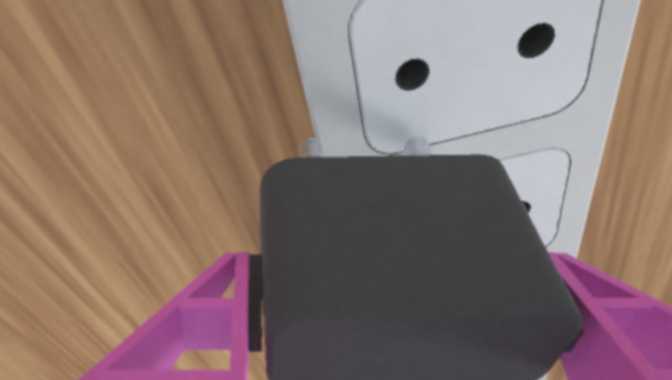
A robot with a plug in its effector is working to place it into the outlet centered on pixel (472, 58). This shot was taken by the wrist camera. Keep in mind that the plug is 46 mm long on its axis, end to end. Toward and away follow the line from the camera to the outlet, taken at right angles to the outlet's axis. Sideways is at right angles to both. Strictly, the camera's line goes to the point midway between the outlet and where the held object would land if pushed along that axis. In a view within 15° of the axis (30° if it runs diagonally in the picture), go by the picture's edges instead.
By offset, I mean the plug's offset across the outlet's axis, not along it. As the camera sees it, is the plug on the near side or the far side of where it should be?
the far side
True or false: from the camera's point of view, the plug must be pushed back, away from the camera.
False
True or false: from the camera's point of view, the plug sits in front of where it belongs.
False
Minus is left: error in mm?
-21.0 mm
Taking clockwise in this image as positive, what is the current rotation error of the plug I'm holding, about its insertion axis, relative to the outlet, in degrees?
+16°
